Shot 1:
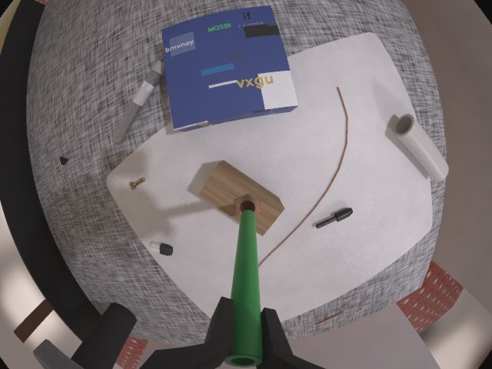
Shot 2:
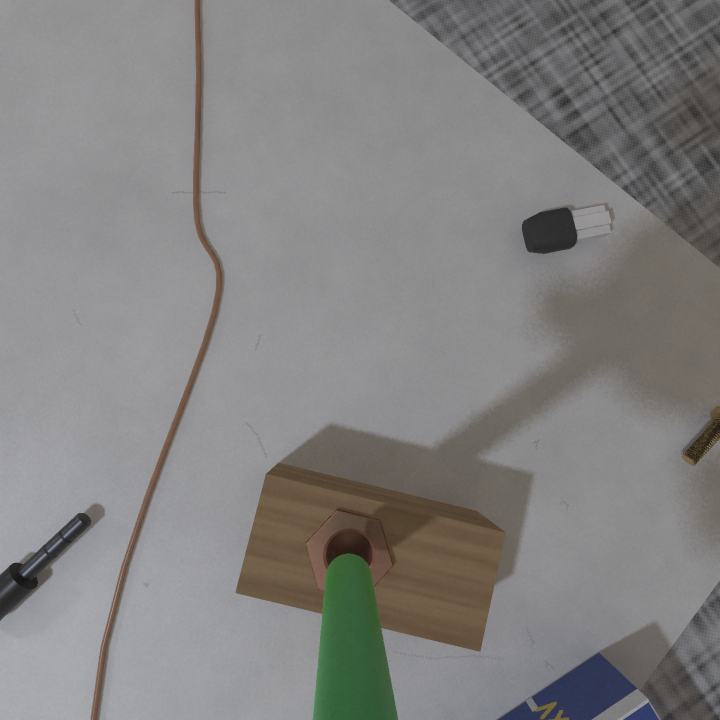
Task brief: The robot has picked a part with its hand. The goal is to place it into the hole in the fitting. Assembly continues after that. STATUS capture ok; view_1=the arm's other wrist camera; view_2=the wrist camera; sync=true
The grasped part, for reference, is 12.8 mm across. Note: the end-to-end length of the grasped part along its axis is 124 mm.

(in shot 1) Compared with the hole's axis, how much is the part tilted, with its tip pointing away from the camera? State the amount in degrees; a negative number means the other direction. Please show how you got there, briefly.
If it were straight, the part would be seen about 23° from end-on
It's seen about 23° from end-on
Its rear end leans 23 - 23 = 0°
Final answer: 0
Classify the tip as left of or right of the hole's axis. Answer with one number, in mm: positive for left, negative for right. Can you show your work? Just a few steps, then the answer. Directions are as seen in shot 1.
Tip at [247, 216], hole at [247, 208]
Gap along the axis ≈ 22.1 mm
Pushed straight in, it lands at [248, 207]
Its miss has a component of 0.8 px right
Scale that way ≈ 1.01 px/mm
Offset = 0.8 / 1.01 = 0.8 mm
Final answer: -0.8
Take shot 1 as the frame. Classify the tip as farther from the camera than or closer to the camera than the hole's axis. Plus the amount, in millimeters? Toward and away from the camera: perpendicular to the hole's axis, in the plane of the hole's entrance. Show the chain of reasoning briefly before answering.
Shot 1: tip at [247, 216], hole at [247, 208]
Shot 2: tip at [348, 577], hole at [349, 555]
Let g be the gap along the axis, d the offset away from shot 1's camera, and s the offset to the right in shot 1
s ≈ 0.8 mm
In shot 1 it looks 7.4 mm out along the axis: 0.35 g + 0.94 d - 0.01 s = 7.4
In shot 2 it looks 5.7 mm out along the axis: 0.24 g - 0.94 d + 0.24 s = 5.7
Solving: g = 21.9 mm, d = -0.3 mm
Final answer: 0.3 mm closer
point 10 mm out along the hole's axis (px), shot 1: [247, 211]
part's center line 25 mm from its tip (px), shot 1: [247, 229]
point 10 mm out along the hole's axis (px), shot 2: [350, 563]
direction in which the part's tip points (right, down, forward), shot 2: [-0.04, 0.10, 0.99]
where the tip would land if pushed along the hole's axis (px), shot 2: [347, 556]
